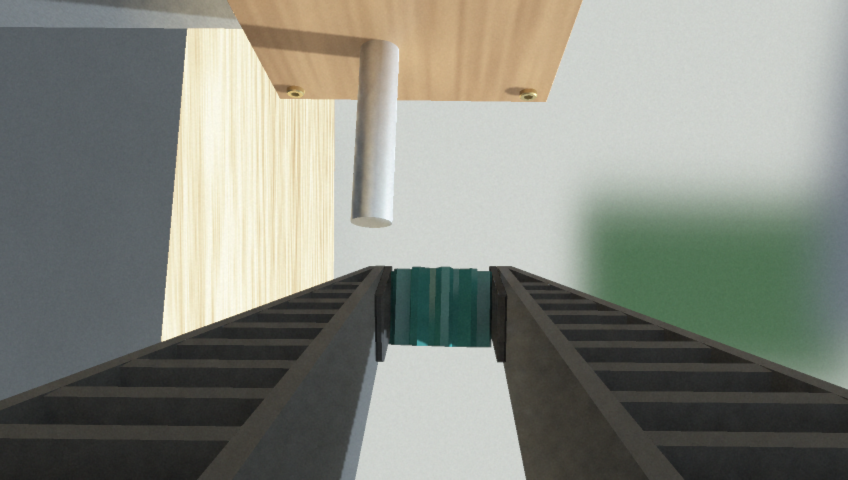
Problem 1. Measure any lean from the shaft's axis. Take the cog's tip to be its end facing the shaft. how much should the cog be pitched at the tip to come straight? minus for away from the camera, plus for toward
-4.8°
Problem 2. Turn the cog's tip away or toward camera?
away
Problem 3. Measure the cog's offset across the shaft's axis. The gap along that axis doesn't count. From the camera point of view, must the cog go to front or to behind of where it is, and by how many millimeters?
To front, 12.3 mm
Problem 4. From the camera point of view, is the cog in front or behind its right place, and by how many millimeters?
Behind, 12.3 mm
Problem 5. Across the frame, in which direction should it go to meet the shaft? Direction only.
left
